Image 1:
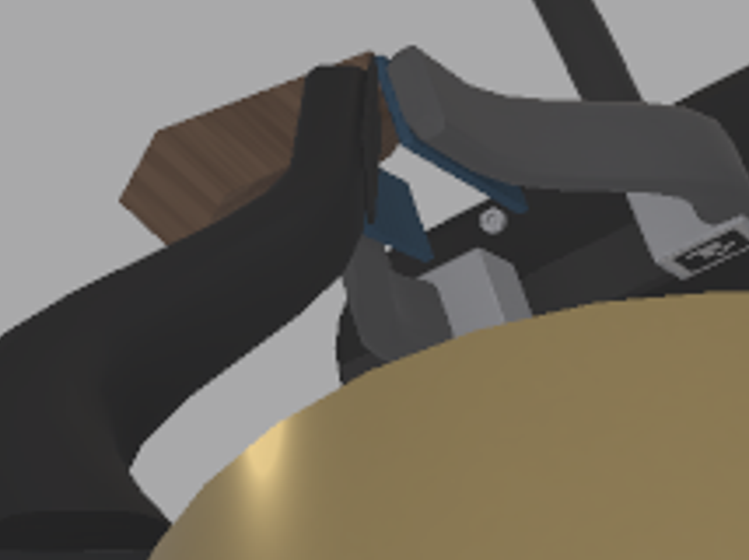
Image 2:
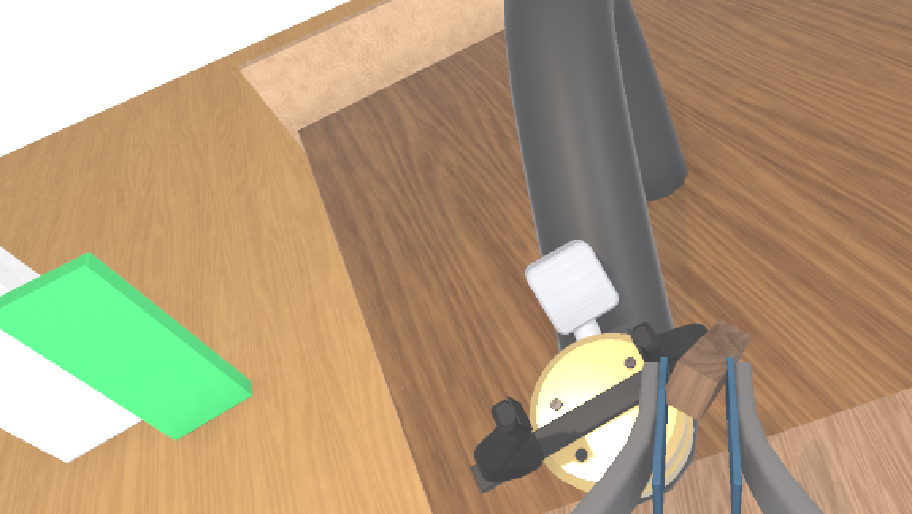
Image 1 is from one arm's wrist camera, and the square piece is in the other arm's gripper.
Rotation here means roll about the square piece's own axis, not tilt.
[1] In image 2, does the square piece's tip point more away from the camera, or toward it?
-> away

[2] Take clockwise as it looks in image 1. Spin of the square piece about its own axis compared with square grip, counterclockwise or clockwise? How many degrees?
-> counterclockwise, 24 degrees

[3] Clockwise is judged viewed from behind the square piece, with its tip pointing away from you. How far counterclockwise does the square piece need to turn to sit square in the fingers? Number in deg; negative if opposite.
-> 24

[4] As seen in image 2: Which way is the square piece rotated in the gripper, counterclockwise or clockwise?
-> clockwise

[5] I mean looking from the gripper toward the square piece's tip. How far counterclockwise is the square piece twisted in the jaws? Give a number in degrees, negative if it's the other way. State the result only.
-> -24
